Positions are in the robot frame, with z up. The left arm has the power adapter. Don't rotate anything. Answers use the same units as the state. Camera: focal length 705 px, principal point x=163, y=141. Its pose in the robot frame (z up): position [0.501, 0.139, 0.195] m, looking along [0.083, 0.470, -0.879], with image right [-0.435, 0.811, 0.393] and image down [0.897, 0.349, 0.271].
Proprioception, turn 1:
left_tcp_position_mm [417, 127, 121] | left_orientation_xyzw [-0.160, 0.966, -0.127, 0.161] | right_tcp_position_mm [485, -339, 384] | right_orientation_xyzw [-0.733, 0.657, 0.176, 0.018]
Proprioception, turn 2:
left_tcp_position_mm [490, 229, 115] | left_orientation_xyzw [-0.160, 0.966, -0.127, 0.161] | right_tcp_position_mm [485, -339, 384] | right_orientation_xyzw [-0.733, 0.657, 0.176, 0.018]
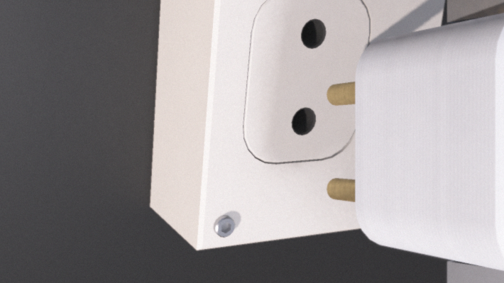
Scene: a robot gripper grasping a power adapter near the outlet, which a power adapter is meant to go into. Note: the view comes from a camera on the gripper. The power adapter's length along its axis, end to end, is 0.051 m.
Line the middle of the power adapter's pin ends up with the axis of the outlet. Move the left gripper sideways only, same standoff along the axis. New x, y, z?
[480, 225, 115]
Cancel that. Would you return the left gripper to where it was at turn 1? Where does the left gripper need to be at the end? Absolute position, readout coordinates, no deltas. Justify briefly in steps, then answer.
Now at [490, 229, 115]
Move by [-73, -102, 6]
x: 490 - 73 = 417
y: 229 - 102 = 127
z: 115 + 6 = 121
=> [417, 127, 121]
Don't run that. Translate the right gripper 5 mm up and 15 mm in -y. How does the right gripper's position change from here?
[0, -15, 5]
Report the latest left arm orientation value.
[-0.160, 0.966, -0.127, 0.161]
